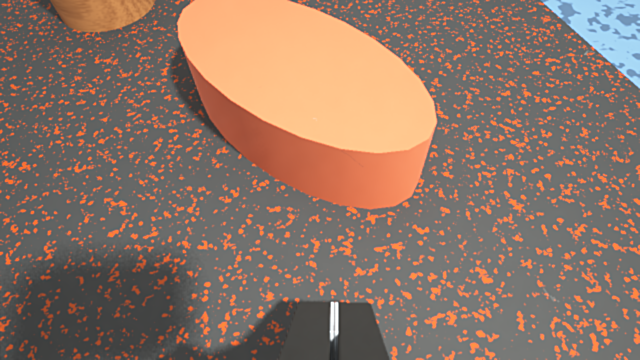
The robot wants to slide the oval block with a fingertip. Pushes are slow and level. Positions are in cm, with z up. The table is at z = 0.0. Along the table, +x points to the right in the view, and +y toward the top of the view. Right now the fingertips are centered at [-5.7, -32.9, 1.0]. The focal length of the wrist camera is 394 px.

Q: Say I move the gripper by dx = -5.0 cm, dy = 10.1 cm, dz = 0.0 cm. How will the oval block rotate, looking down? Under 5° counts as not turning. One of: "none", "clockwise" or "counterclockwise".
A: clockwise

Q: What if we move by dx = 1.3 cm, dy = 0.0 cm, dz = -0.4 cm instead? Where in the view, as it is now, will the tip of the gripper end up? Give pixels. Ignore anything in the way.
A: [381, 334]
